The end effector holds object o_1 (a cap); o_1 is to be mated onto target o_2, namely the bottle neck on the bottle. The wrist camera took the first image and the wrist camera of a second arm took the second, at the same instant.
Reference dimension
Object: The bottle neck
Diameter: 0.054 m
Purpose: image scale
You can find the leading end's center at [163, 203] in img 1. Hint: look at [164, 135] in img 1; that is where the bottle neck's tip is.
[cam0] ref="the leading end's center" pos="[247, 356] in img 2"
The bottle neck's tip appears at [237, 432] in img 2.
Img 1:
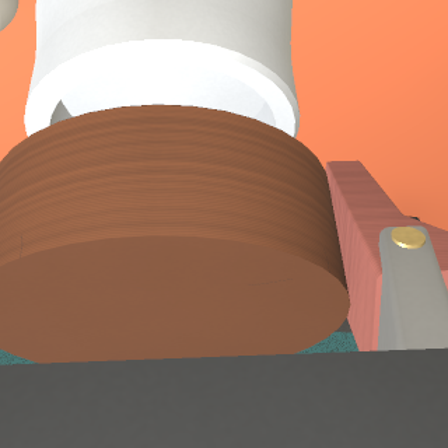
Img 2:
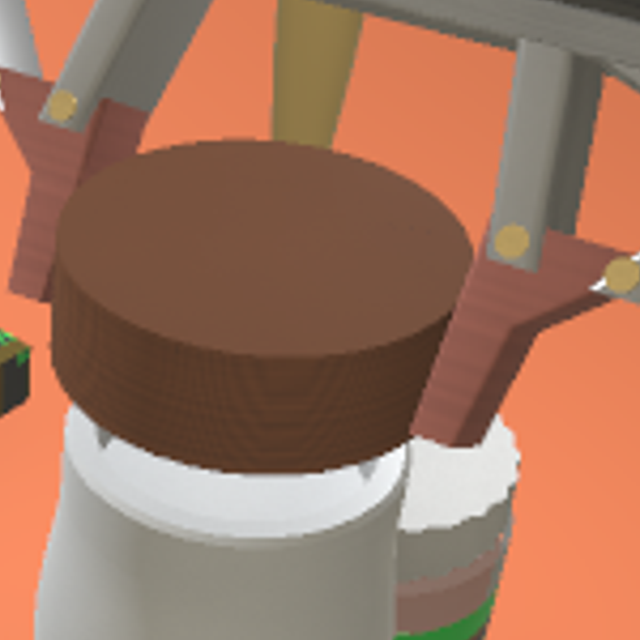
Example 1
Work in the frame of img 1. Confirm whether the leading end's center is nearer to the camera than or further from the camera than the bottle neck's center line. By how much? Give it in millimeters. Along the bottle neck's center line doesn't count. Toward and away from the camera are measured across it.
0.0 mm
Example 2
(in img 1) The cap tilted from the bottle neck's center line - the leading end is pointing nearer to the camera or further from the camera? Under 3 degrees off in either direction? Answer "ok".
ok
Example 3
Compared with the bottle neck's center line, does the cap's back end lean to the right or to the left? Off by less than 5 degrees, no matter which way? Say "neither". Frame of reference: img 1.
neither
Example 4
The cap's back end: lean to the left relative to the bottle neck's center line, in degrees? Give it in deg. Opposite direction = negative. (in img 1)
0
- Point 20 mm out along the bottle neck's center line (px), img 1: [162, 231]
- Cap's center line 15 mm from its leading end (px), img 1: [161, 286]
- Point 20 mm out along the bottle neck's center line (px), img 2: [251, 325]
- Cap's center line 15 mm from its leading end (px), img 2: [258, 272]
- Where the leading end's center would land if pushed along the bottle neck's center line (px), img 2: [237, 432]
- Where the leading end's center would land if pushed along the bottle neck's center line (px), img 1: [164, 135]
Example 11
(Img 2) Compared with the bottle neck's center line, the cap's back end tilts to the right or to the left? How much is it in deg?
0 degrees
